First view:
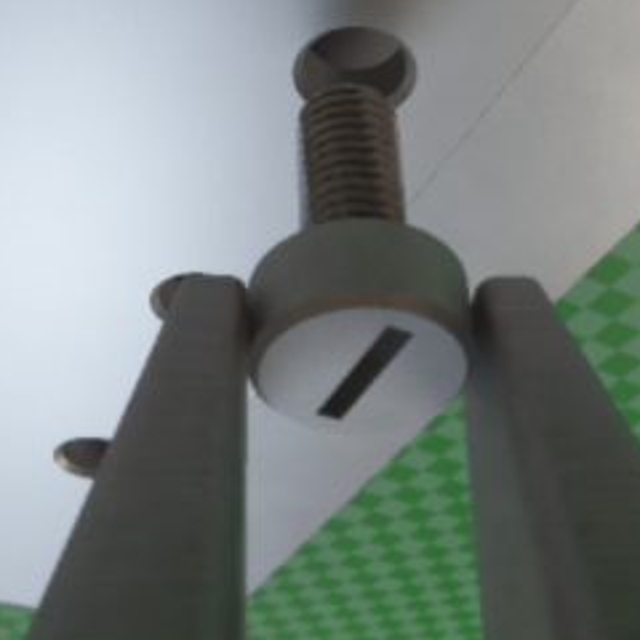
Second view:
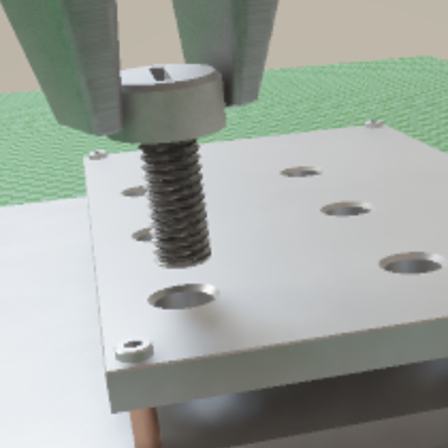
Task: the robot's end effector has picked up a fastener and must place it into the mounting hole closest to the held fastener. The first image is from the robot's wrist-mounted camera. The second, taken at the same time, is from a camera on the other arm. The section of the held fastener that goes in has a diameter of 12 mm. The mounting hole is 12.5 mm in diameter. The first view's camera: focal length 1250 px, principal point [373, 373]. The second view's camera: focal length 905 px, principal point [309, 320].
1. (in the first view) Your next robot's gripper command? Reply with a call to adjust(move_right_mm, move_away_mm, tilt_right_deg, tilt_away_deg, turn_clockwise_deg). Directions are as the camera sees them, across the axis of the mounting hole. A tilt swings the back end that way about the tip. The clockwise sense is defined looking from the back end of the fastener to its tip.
adjust(1.0, -0.1, -2, 3, 0)
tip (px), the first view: [347, 121]
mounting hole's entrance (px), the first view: [355, 74]
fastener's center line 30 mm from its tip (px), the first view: [359, 321]
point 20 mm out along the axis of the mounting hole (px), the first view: [357, 199]
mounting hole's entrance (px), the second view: [183, 296]
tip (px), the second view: [183, 258]
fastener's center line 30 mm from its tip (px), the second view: [164, 110]
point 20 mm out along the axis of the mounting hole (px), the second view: [172, 201]
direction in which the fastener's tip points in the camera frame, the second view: [0.06, 0.90, 0.42]
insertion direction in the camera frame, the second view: [0.07, 0.93, 0.37]
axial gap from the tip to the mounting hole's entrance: 8 mm
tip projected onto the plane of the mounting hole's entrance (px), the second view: [187, 294]
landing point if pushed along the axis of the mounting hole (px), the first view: [346, 75]
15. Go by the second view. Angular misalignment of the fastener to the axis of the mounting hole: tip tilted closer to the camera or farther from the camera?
farther
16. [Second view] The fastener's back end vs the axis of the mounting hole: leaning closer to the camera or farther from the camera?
closer
